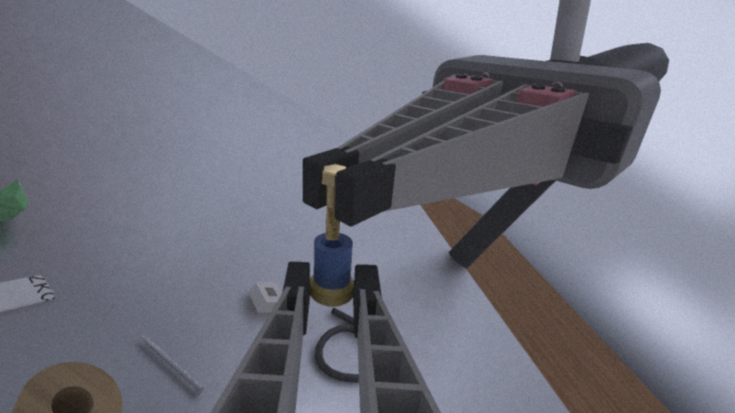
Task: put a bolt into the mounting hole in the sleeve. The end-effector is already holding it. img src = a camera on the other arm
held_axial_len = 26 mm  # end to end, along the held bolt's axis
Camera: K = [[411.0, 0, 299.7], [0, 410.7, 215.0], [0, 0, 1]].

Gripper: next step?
It's lined up and straight, so guide it straight in.

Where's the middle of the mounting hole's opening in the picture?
x=333, y=241

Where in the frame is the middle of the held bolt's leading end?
x=332, y=236

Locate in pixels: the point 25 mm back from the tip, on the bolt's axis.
x=334, y=170

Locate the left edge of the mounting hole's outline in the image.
x=324, y=241

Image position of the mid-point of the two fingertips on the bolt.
x=325, y=191

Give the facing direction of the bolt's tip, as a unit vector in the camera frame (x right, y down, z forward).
[0.01, 0.88, 0.47]

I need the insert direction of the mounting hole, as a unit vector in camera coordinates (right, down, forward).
[0.01, 0.88, 0.47]

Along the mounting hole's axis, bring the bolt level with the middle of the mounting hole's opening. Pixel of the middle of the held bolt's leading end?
x=332, y=242

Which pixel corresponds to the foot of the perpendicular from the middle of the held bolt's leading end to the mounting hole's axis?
x=333, y=236
